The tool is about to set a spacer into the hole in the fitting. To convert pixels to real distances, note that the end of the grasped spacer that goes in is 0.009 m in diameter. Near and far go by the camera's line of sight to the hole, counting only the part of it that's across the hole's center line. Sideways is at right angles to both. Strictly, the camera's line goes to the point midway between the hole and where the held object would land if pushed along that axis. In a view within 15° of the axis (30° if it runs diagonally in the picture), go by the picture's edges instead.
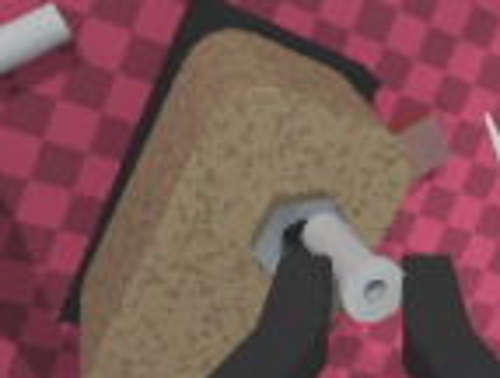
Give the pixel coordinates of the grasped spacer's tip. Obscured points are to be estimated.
(323,232)
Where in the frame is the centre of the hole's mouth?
(305,243)
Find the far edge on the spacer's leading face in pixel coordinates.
(331,249)
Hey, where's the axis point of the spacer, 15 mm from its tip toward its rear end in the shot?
(350,263)
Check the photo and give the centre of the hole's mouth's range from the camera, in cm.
16.1 cm
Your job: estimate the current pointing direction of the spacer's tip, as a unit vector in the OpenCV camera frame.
[-0.40, -0.32, 0.86]
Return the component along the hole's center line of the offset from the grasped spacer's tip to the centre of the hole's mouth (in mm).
0.8 mm
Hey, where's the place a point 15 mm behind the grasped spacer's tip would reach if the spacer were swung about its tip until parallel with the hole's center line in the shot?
(343,271)
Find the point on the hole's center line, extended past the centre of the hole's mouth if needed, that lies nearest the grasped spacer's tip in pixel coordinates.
(306,245)
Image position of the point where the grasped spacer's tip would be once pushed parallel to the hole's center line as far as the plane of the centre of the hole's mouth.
(322,230)
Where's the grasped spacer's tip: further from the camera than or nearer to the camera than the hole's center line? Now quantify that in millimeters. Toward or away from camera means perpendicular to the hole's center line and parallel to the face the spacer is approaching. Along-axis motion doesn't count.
nearer, 1.1 mm
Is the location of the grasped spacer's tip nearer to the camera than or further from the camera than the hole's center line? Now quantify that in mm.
nearer, 1.1 mm
